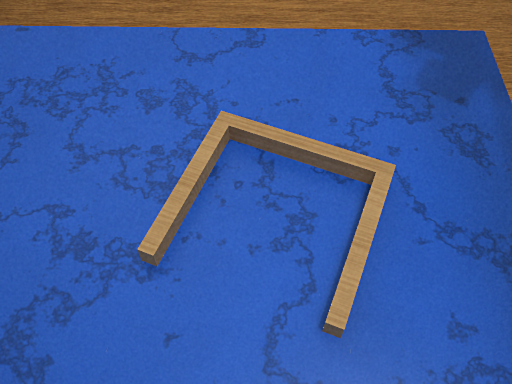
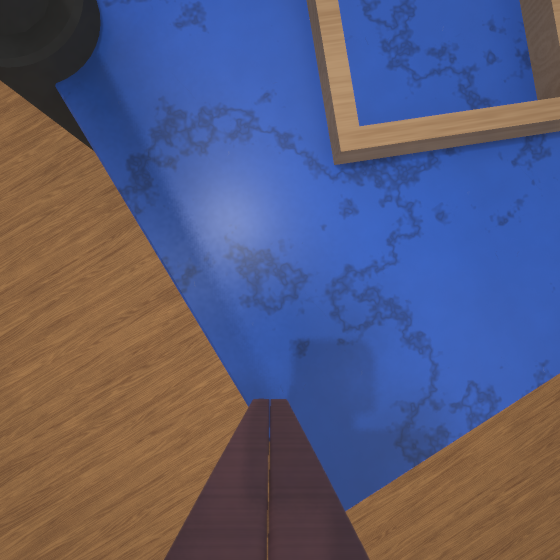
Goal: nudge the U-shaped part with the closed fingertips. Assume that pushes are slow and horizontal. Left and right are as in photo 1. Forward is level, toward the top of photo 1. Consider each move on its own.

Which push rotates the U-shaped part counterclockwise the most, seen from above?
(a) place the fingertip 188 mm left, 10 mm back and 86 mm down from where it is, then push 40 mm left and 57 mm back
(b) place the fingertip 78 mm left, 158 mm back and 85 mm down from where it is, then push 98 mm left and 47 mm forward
(a)

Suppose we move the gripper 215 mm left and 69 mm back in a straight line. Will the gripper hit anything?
No

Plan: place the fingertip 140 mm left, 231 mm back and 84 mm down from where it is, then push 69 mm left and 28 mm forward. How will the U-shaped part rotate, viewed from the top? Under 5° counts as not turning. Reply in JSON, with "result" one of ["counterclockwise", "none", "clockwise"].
{"result": "clockwise"}

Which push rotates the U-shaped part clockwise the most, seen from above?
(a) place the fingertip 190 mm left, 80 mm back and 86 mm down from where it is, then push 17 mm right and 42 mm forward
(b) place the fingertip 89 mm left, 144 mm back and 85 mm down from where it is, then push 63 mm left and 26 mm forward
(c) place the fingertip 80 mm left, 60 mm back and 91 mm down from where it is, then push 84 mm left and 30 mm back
(c)

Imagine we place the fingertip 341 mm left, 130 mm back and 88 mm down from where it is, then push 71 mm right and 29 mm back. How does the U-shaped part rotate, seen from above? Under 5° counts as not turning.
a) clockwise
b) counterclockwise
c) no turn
b

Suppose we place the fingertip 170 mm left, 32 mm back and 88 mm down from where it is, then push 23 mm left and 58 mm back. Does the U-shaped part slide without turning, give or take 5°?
Yes.

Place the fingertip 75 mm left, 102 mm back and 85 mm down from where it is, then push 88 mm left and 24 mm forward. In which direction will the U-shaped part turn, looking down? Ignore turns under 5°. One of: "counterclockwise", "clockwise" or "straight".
counterclockwise

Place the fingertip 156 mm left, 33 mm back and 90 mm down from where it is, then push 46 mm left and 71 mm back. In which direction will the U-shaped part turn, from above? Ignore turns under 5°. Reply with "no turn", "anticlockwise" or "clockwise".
no turn

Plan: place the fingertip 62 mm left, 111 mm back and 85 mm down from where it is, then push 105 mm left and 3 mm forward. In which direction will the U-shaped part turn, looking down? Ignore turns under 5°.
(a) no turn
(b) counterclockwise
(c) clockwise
a

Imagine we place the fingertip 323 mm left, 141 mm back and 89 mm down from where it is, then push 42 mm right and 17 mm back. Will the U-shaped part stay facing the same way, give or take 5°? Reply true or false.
false
